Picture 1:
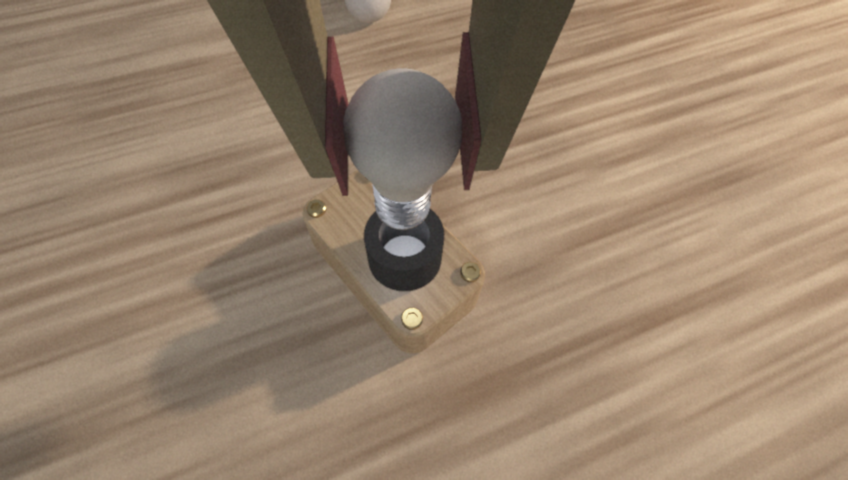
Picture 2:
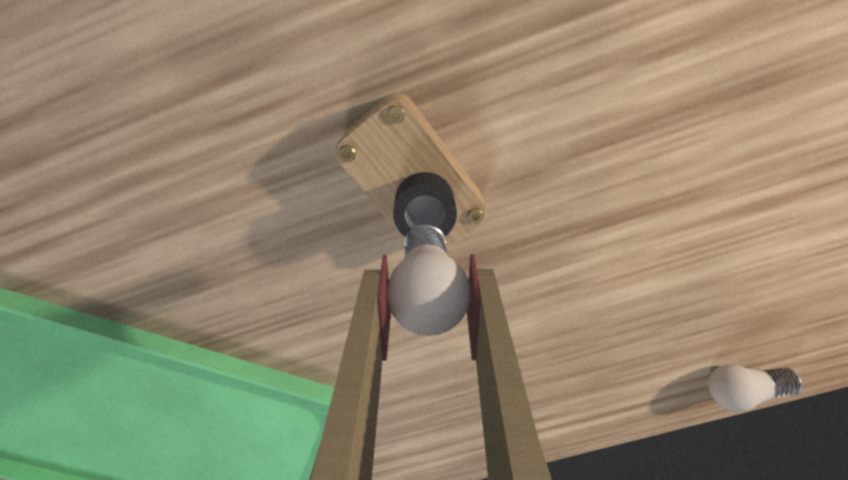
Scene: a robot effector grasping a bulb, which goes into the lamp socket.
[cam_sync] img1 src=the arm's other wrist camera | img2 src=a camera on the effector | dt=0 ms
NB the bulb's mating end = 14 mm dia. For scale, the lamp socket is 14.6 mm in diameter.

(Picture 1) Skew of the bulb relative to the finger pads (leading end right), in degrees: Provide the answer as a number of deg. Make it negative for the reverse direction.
-2

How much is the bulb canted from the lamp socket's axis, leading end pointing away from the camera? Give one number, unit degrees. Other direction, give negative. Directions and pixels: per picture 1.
4

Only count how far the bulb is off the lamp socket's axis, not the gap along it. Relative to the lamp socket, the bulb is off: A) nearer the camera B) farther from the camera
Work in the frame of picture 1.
A

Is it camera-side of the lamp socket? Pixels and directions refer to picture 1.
Yes.

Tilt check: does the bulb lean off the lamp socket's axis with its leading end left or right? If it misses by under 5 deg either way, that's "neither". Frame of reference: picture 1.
neither

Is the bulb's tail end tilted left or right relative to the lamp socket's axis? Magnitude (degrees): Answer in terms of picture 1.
1 deg right

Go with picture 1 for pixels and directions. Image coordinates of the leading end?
(402, 206)

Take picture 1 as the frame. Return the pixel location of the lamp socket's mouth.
(404, 233)

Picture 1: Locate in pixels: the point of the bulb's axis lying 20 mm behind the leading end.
(402, 158)

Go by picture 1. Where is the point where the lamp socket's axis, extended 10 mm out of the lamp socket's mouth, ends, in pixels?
(403, 215)

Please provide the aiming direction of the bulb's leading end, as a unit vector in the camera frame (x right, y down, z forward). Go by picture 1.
[-0.05, 0.43, 0.90]

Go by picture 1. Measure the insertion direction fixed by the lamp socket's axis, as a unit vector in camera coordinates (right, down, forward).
[-0.02, 0.49, 0.87]

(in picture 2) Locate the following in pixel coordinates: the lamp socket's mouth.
(425, 214)

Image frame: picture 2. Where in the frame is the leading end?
(425, 242)

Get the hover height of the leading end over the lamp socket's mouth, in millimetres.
18.3

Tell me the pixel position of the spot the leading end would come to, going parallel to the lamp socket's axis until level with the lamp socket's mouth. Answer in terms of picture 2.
(424, 221)

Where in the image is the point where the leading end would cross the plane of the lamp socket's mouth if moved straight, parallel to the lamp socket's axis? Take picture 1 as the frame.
(403, 241)

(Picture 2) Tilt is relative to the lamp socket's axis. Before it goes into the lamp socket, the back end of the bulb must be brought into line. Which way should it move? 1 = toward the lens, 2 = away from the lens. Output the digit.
1

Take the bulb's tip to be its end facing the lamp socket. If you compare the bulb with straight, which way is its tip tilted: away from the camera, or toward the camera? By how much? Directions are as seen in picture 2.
Toward the camera, 4 degrees

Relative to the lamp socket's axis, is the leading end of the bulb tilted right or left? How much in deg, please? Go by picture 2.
1 deg left
